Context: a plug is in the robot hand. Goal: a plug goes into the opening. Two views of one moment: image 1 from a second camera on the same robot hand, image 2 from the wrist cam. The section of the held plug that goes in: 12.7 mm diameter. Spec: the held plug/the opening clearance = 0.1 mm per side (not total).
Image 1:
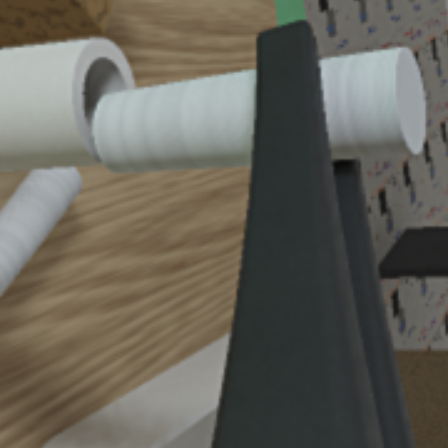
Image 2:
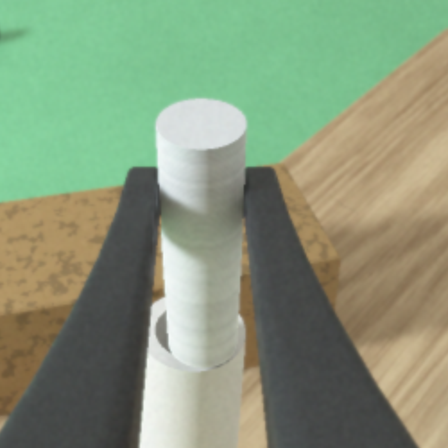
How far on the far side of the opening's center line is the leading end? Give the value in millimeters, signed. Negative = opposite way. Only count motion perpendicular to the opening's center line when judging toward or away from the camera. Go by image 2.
-5.2

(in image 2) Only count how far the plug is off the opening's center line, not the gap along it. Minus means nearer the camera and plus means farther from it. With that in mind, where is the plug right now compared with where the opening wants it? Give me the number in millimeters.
-5.2 mm

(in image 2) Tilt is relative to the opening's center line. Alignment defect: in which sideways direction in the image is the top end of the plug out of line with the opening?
Left

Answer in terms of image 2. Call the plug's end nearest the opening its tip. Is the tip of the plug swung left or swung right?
It's swung right.

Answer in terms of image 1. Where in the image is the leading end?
(115, 133)

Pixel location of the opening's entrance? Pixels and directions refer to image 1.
(106, 101)

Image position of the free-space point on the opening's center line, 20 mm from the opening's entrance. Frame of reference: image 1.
(233, 90)

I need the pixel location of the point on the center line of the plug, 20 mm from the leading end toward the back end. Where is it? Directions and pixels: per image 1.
(244, 119)

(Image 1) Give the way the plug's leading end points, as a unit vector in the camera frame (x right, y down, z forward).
[-0.92, 0.11, 0.39]

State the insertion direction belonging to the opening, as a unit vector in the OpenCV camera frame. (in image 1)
[-0.93, 0.08, 0.36]

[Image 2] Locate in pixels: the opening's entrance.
(192, 330)

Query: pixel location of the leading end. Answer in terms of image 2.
(202, 341)

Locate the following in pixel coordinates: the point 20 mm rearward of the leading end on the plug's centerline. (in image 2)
(202, 246)

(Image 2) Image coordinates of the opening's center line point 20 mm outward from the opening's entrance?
(196, 237)

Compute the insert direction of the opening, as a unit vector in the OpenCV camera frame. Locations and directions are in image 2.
[-0.03, 0.91, 0.42]

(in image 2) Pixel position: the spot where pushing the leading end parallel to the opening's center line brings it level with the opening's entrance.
(202, 353)

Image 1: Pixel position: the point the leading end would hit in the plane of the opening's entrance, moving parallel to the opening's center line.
(98, 134)

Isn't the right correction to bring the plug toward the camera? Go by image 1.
No

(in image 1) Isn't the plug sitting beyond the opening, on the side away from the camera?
No
